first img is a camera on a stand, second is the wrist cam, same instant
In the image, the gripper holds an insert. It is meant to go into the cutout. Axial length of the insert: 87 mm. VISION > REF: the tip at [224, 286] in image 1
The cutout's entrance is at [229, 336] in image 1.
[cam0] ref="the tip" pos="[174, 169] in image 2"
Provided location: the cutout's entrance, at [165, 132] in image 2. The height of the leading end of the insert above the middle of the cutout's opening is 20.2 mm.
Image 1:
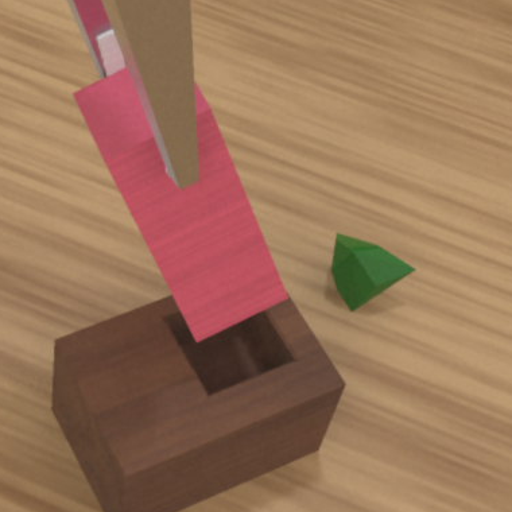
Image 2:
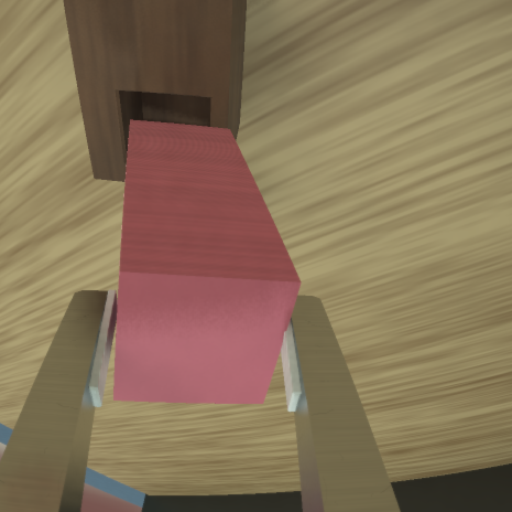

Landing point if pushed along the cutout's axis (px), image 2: [186, 134]
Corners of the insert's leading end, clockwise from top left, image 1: [164, 274], [251, 232], [288, 297], [196, 342]
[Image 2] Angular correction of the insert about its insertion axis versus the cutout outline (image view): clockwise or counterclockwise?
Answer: counterclockwise
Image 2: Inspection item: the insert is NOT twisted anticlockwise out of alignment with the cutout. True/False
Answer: True
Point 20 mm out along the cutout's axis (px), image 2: [151, 167]
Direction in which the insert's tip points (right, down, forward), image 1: [0.33, 0.62, 0.71]
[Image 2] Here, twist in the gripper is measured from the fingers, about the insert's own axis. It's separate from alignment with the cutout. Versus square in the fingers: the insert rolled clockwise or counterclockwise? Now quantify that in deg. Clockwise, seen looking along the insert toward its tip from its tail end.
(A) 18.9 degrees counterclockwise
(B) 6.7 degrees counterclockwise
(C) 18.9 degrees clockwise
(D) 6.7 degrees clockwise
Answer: D
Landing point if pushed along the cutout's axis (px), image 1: [217, 318]
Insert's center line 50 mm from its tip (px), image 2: [185, 247]
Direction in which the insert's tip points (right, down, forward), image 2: [-0.09, -0.57, 0.82]
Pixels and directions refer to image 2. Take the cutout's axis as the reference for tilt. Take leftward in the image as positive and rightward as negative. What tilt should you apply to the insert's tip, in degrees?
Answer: -9.3°
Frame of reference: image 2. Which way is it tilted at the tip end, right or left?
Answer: left
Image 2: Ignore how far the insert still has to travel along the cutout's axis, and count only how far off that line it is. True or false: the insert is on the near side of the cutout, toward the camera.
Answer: True
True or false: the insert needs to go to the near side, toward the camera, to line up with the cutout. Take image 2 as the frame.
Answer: False
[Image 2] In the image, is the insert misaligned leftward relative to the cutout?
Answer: No
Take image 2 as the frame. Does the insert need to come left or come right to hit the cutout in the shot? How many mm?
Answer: Left, 7.5 mm
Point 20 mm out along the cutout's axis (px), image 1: [237, 305]
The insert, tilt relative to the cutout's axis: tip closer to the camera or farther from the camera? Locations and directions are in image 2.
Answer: Farther
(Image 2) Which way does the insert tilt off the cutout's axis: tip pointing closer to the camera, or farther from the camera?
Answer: Farther
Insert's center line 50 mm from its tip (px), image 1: [178, 185]
